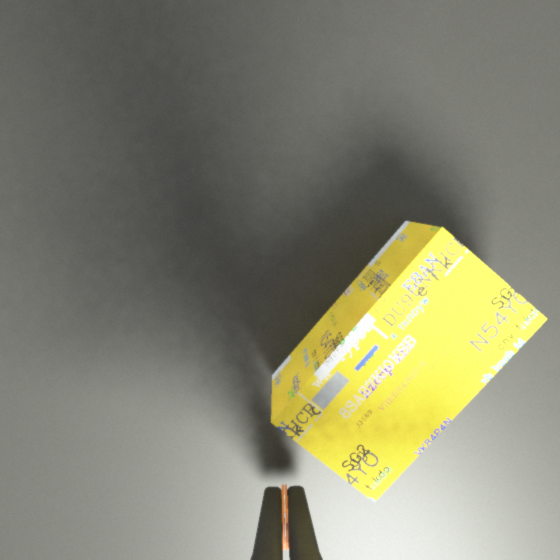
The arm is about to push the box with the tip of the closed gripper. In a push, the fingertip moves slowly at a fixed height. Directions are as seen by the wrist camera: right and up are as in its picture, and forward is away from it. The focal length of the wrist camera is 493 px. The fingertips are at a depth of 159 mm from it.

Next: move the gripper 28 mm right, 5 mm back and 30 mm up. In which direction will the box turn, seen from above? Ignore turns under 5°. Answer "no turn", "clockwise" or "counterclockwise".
counterclockwise

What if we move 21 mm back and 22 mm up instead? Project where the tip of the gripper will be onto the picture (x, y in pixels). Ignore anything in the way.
(285, 453)
